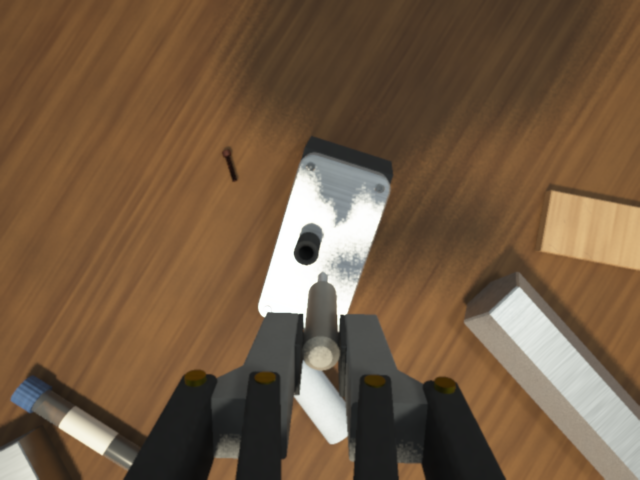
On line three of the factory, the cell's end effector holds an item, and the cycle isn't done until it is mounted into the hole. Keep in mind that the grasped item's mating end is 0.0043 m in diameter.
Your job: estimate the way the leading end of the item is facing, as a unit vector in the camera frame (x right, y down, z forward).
[0.01, -0.28, 0.96]
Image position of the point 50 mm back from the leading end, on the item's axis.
(321, 324)
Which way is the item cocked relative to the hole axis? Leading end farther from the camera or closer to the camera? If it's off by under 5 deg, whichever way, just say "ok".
ok
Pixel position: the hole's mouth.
(305, 253)
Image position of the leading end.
(322, 271)
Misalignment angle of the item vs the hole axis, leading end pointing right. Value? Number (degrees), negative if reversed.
-2
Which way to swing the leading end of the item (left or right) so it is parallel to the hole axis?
right
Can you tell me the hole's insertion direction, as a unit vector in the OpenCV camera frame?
[0.05, -0.26, 0.96]
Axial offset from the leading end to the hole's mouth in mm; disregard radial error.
19.6 mm
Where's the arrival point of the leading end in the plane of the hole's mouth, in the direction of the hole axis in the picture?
(324, 258)
